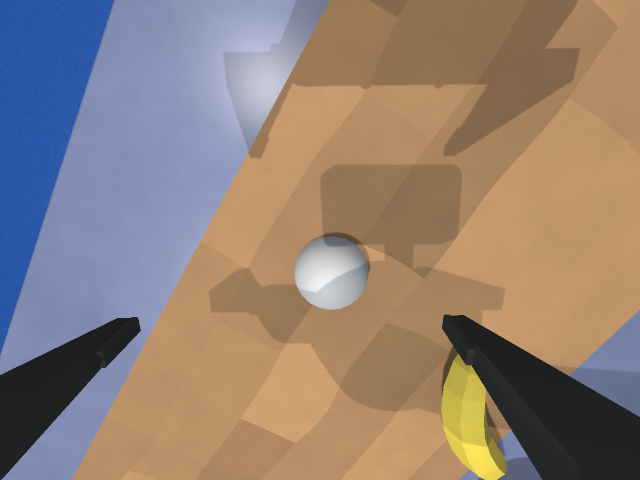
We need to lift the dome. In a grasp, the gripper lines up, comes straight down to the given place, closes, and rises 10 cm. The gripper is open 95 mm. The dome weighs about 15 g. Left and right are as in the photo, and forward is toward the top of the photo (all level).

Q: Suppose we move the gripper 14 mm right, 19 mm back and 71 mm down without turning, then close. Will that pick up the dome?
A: No

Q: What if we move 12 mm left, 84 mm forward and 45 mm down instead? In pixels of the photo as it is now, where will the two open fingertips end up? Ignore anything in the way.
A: (135, 60) and (391, 57)
